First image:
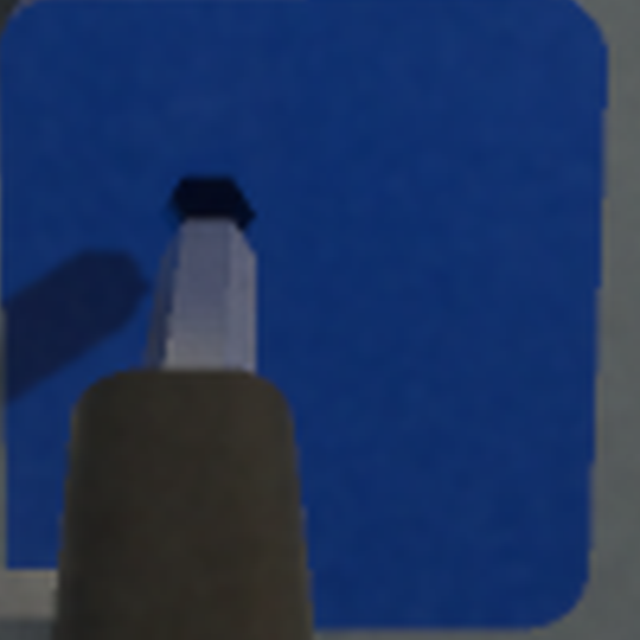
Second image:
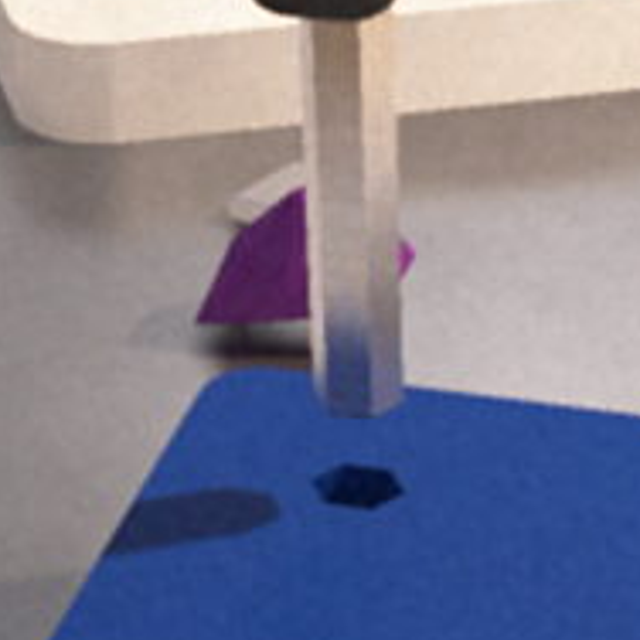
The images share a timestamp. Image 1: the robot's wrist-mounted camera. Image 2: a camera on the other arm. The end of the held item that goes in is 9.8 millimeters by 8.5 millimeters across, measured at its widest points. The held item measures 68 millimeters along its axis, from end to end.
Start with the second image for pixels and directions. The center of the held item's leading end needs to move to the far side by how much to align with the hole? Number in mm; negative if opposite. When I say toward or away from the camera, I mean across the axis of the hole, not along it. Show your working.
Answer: The second image: tip at x=358, y=402, hole at x=357, y=486
The first image: tip at x=208, y=257, hole at x=207, y=215
Let g be the gap along the axis, d the offset away from the second image's camera, and s the offset to the right in the second image
s ≈ 0.0 mm
In the second image it looks 9.2 mm out along the axis: 0.86 g + 0.5 d = 9.2
In the first image it looks 4.2 mm out along the axis: 0.36 g - 0.91 d - 0.19 s = 4.2
Solving: g = 10.9 mm, d = -0.3 mm
Answer: 0.3
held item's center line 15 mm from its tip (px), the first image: x=203, y=321
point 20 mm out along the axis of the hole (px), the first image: x=208, y=291
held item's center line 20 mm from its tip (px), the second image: x=353, y=235
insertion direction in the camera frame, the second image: [0.07, 0.90, 0.44]
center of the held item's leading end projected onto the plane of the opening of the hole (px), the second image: x=357, y=488
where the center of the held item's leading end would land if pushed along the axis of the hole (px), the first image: x=208, y=217
